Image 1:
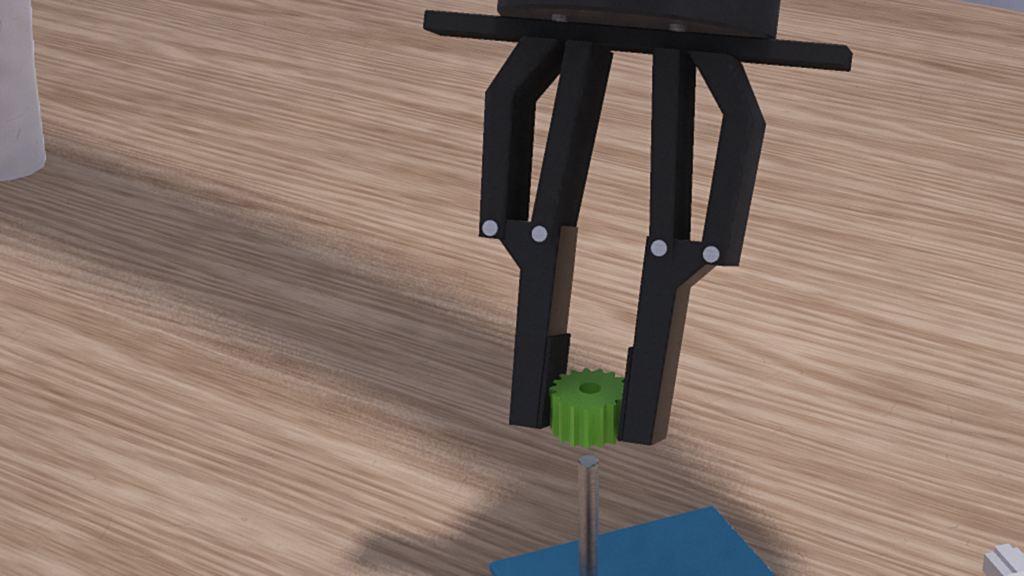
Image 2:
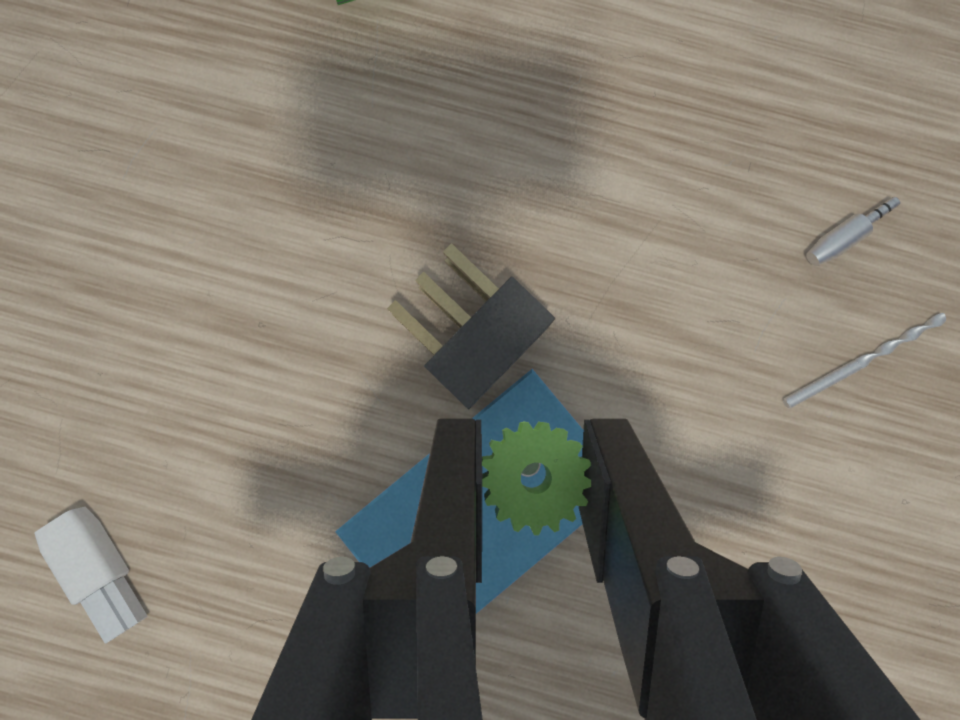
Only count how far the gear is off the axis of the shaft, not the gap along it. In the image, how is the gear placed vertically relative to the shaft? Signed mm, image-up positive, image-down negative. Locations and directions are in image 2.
-1.3 mm
